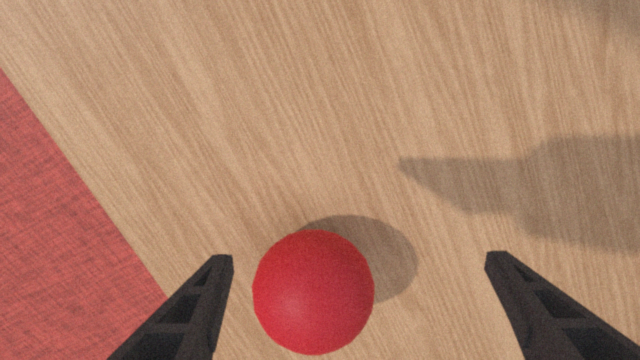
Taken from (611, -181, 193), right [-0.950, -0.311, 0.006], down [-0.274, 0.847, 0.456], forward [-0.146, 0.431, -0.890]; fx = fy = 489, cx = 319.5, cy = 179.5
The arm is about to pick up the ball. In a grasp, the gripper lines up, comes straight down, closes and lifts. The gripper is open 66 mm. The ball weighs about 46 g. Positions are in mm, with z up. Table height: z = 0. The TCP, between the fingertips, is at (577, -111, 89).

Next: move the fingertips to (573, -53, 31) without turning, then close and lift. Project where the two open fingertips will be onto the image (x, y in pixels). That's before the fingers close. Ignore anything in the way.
(232, 287) and (389, 285)

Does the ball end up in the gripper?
Yes.
